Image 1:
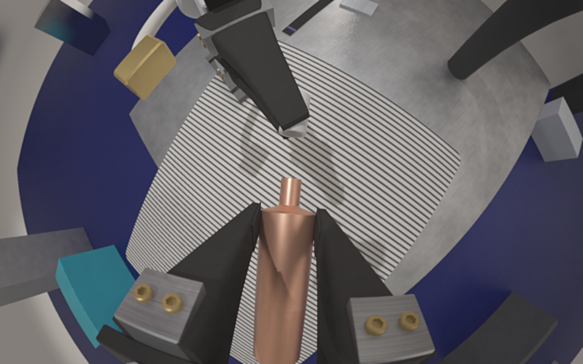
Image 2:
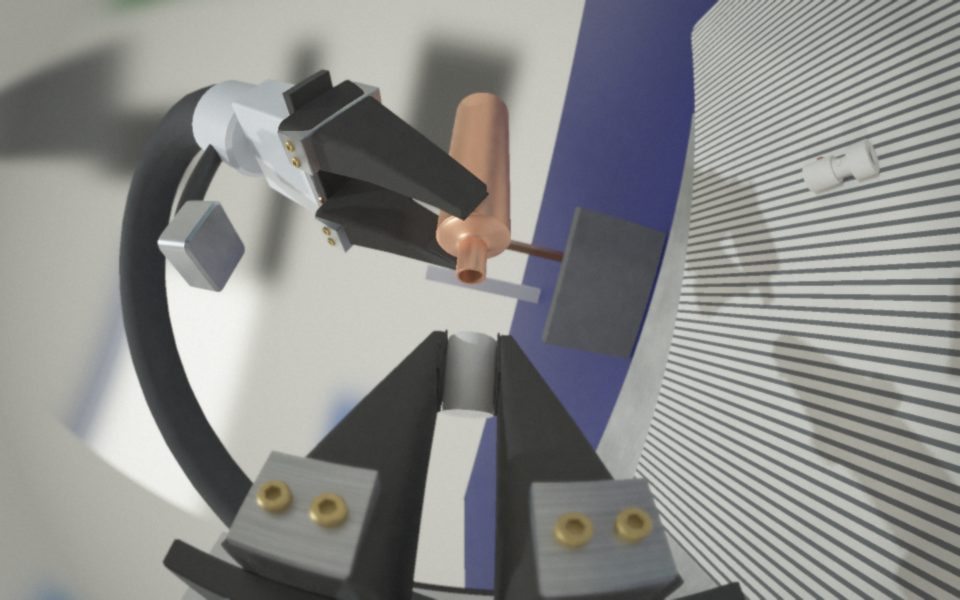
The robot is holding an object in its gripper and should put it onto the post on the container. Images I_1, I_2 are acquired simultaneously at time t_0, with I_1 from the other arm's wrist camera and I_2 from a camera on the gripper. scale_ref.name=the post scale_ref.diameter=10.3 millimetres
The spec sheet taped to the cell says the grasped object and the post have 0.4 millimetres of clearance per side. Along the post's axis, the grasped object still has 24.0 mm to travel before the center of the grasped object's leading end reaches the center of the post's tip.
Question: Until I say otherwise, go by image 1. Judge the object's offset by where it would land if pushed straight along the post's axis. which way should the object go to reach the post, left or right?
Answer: right

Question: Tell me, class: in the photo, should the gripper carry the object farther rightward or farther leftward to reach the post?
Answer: It should carry it farther rightward.

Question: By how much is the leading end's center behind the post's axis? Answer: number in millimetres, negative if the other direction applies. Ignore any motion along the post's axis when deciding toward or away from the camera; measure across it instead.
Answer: 2

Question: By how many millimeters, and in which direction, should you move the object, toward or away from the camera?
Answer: 2 mm toward the camera
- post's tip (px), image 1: (291, 179)
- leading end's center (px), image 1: (292, 134)
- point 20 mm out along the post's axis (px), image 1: (294, 140)
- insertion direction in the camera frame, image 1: [-0.09, 0.99, -0.11]
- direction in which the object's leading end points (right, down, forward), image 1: [-0.12, 0.99, -0.09]
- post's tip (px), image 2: (470, 276)
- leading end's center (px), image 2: (472, 340)
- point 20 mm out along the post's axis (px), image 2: (467, 330)
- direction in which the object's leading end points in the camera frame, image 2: [0.05, -0.88, 0.47]
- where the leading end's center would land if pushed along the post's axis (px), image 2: (476, 274)
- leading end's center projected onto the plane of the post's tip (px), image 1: (288, 179)

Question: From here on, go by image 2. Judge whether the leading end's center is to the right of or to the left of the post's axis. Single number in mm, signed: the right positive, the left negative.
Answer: 2

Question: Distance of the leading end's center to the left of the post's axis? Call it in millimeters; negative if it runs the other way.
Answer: -2
